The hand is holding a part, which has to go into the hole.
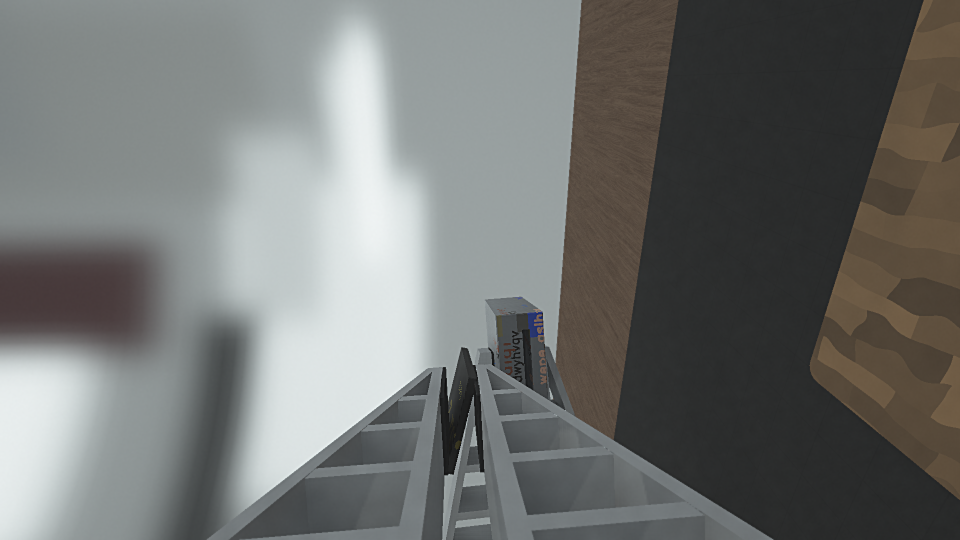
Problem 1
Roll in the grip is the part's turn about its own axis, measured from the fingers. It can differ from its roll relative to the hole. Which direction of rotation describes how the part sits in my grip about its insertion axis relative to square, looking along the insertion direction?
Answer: Clockwise
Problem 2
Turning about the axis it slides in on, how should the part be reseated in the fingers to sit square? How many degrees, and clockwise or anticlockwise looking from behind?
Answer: 17 degrees anticlockwise
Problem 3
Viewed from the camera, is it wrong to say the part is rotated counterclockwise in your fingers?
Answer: Yes
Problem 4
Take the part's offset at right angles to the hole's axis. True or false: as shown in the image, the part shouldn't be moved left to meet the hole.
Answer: True
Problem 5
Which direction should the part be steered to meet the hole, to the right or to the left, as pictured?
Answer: It should be steered to the right.
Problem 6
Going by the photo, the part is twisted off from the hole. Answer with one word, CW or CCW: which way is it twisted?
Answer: CW
